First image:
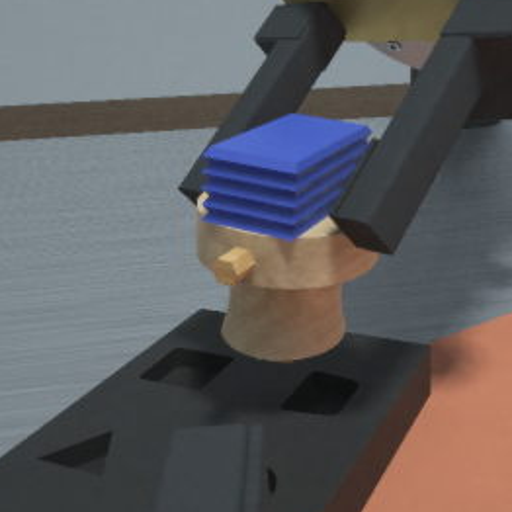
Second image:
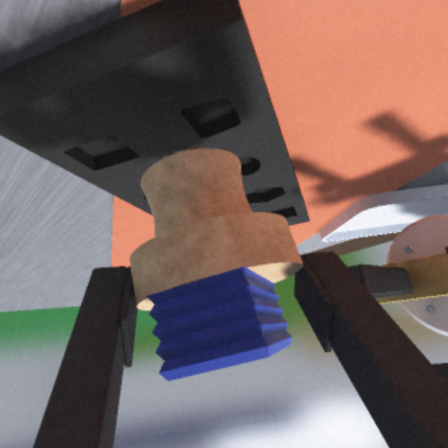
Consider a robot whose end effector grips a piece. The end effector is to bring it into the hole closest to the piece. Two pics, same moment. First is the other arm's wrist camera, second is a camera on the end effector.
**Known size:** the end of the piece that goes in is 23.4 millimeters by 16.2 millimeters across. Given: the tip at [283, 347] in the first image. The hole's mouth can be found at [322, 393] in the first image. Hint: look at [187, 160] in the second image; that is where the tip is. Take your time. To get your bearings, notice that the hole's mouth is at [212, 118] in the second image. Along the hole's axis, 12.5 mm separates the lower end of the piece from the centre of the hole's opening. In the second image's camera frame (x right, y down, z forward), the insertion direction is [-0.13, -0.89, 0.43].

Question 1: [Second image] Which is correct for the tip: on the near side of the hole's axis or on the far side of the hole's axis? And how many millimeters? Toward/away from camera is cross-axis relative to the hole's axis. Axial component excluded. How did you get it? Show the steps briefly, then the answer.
The second image: tip at [187, 160], hole at [212, 118]
The first image: tip at [283, 347], hole at [322, 393]
Let g be the gap along the axis, d the offset away from the second image's camera, and s the offset to the right in the second image
s ≈ -11.3 mm
In the second image it looks 12.1 mm out along the axis: 0.86 g + 0.51 d + 0.03 s = 12.1
In the first image it looks 13.1 mm out along the axis: 0.87 g - 0.39 d - 0.31 s = 13.1
Solving: g = 12.5 mm, d = 3.3 mm
So: 3.3 mm to the far side
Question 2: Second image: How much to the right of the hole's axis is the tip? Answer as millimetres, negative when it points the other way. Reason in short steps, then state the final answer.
Tip at [187, 160], hole at [212, 118]
Gap along the axis ≈ 12.5 mm
Pushed straight in, it lands at [182, 129]
Its miss has a component of 31.9 px left
Scale that way ≈ 2.82 px/mm
Offset = 31.9 / 2.82 = 11.3 mm
So: -11.3
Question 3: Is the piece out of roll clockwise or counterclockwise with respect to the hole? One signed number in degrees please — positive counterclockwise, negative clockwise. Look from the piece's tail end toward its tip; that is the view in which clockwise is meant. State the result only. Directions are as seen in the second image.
-1
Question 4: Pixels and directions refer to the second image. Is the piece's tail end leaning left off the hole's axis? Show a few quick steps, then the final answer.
Tip at [187, 160]
50 mm back along its center line: [227, 311]
If it were straight, that would be at [211, 314]
The difference has a component of 15.7 px right
At about 3.49 px/mm, that's 15.7 / 3.49 = 4.5 mm
Its tail end leans asin(4.5 / 50) = 5° that way, so its tip points left
So: No
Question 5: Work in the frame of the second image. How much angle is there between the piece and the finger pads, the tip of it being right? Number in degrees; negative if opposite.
-9
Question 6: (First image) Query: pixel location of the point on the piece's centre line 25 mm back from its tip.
[287, 267]
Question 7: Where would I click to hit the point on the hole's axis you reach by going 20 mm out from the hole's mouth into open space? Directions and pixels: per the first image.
[320, 329]
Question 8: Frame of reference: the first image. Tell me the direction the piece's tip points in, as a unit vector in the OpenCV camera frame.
[-0.06, 0.95, 0.31]
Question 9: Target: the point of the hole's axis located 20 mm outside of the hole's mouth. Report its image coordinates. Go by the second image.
[223, 170]
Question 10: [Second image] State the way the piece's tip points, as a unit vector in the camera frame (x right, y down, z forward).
[-0.22, -0.86, 0.46]
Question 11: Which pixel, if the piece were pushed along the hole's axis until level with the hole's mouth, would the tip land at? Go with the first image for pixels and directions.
[284, 387]
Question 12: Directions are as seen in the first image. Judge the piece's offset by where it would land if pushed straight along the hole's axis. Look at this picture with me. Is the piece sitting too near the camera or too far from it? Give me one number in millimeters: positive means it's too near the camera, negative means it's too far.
-4.8 mm
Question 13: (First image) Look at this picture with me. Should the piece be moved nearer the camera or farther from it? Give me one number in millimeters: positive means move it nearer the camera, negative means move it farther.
+4.8 mm
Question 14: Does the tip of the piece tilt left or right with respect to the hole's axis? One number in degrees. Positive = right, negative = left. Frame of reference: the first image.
-5
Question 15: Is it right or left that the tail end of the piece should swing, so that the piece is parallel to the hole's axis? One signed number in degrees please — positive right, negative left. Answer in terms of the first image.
-5
